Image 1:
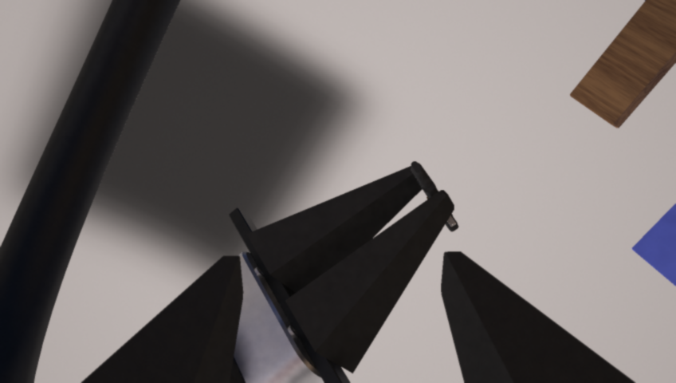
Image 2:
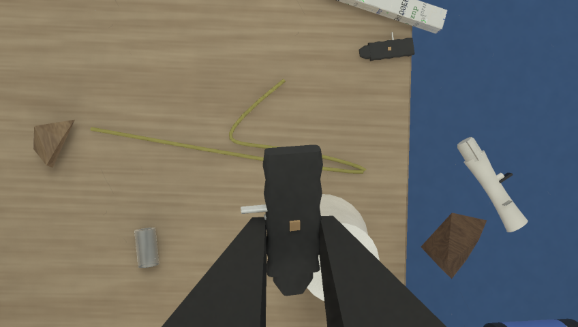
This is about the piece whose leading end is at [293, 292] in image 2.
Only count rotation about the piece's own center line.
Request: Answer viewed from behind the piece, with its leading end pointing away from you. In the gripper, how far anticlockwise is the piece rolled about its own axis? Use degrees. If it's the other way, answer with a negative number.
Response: 8
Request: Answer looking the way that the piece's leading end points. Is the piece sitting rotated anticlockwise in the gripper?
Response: Yes
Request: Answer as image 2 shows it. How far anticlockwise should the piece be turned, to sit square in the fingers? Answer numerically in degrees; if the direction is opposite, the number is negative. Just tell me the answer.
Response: -8
